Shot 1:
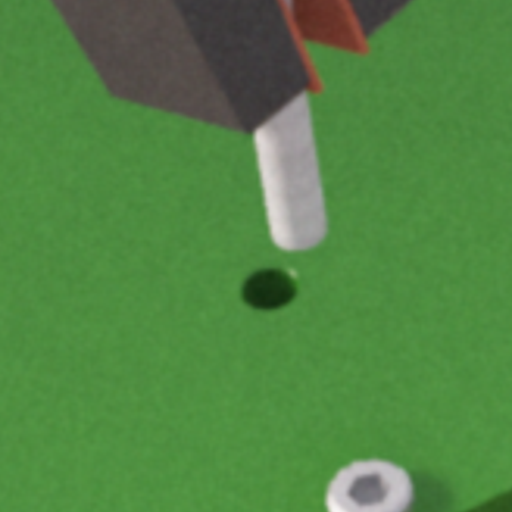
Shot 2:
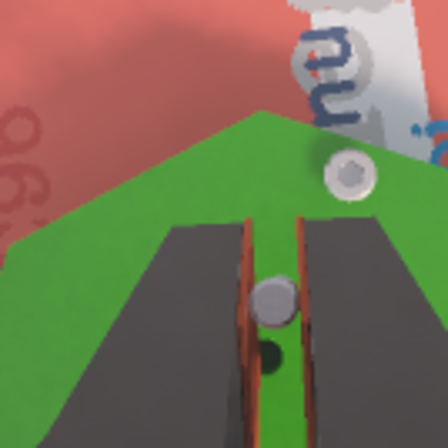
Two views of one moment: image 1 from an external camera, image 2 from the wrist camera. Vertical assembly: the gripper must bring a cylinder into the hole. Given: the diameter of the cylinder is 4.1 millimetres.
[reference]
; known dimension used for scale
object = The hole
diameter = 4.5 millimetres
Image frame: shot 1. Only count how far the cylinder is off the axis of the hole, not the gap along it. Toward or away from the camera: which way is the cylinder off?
Toward the camera
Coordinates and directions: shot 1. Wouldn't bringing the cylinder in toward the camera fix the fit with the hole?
No
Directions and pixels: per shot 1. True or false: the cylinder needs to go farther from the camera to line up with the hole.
True
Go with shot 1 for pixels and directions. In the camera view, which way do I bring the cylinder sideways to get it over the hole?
To the left
